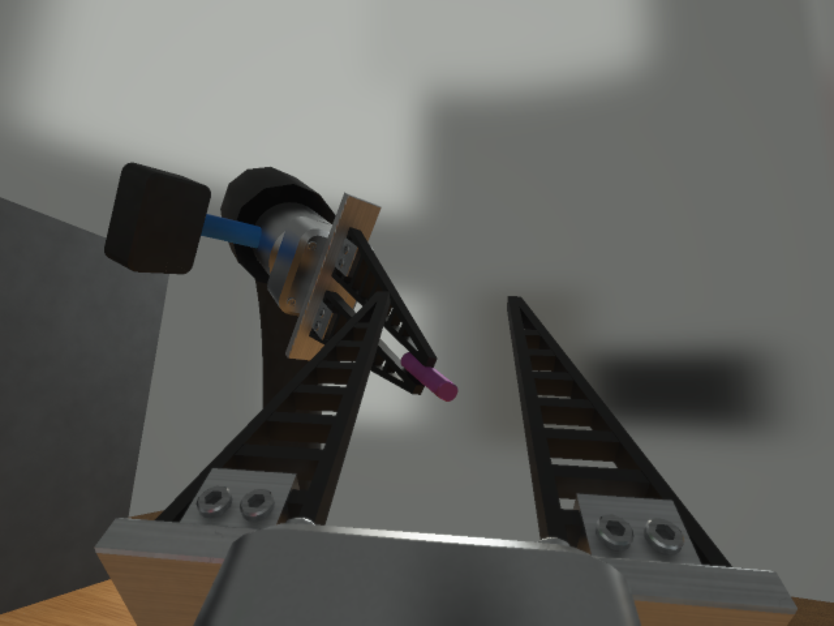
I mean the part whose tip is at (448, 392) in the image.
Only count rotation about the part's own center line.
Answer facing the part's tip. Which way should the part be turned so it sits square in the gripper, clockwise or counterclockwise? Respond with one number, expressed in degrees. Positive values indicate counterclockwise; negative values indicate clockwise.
18

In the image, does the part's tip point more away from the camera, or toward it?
toward
